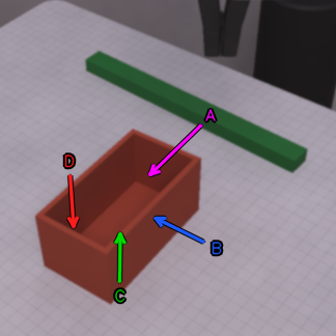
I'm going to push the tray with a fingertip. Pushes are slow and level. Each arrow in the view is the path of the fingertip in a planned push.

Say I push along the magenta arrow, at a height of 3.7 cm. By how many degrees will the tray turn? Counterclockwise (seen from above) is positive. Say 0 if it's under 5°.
0
